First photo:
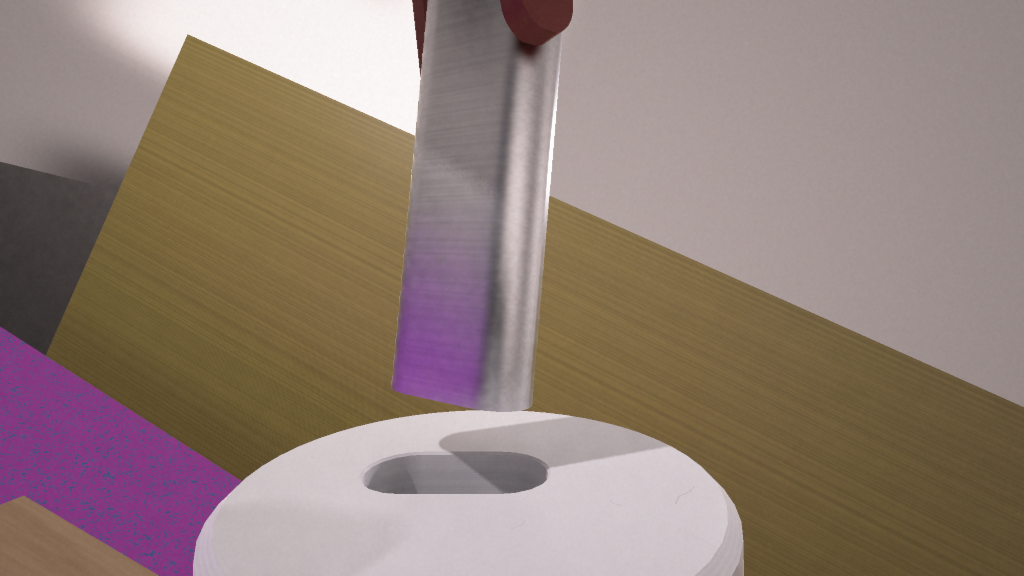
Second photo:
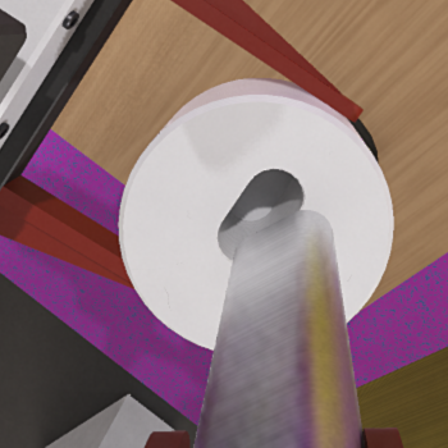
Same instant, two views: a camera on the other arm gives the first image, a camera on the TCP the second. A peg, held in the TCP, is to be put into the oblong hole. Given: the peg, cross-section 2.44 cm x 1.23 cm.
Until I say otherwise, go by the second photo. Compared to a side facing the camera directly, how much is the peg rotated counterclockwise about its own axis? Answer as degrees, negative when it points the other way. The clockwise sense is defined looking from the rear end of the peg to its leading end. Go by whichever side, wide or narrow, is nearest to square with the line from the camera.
32
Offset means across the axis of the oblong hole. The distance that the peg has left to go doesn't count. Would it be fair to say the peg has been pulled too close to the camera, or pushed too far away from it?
pushed
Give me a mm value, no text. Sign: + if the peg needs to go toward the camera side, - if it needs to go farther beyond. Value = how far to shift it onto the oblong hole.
3.2
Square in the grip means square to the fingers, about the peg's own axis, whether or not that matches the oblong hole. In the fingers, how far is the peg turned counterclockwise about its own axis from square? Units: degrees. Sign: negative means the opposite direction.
28
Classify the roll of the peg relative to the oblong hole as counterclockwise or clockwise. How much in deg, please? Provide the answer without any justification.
clockwise, 26 degrees
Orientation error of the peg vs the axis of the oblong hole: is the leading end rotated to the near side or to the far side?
near side
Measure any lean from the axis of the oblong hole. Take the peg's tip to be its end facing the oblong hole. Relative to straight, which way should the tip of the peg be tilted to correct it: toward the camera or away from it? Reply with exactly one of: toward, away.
away
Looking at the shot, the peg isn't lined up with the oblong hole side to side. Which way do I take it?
Left
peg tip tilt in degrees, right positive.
3
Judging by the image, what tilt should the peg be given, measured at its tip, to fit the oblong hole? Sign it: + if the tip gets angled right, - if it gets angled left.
-3°
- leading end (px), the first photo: [459, 394]
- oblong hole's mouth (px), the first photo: [456, 470]
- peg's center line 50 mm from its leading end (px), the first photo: [486, 91]
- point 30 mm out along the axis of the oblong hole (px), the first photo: [457, 264]
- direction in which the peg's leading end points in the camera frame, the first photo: [-0.08, 1.00, -0.04]
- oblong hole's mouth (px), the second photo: [260, 217]
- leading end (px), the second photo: [283, 246]
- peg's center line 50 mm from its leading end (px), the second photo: [276, 431]
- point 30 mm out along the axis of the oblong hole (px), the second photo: [257, 279]
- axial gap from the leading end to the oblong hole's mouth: 9.6 mm
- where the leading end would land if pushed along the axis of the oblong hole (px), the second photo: [282, 229]
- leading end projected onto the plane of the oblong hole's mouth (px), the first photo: [459, 454]
